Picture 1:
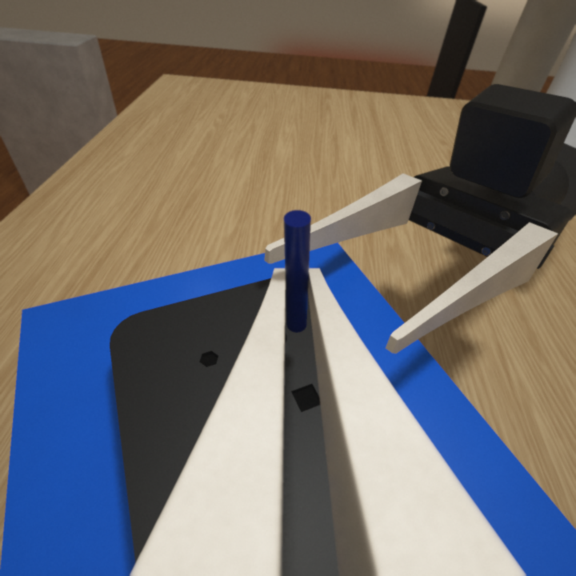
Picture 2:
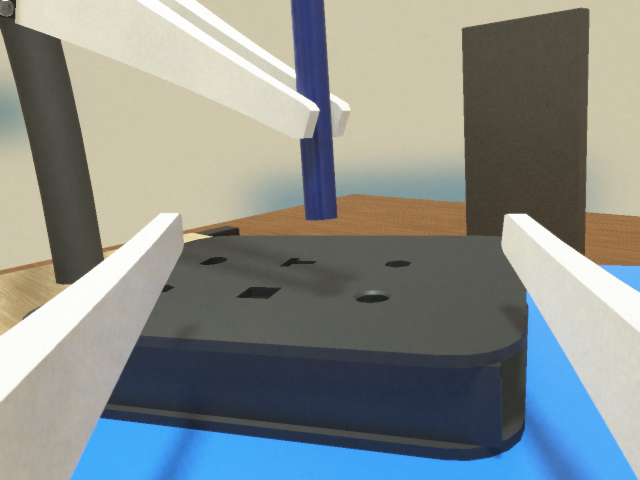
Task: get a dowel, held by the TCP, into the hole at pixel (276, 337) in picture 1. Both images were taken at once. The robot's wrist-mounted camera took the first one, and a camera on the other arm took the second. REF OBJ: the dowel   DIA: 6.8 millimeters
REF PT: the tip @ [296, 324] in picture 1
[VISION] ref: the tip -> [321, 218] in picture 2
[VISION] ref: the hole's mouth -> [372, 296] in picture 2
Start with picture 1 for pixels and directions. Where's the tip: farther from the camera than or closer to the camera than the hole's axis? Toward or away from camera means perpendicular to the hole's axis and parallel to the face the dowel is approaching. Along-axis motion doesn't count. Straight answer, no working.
closer
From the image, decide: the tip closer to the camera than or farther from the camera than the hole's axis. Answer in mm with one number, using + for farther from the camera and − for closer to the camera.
-7
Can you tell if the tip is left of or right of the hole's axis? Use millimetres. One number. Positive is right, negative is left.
7
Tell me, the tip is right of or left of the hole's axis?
right
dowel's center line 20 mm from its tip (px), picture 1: [296, 284]
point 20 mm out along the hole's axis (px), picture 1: [278, 302]
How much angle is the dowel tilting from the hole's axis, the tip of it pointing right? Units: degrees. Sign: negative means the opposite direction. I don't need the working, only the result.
4
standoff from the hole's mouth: 18 mm
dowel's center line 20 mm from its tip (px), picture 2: [315, 122]
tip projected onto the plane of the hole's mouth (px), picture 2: [327, 299]
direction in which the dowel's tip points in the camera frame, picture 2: [0.06, 0.99, 0.12]
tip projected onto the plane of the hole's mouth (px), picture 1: [292, 354]
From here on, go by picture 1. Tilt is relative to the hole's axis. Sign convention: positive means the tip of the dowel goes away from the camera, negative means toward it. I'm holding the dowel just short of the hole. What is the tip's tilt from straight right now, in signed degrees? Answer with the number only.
4
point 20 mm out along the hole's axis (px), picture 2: [367, 205]
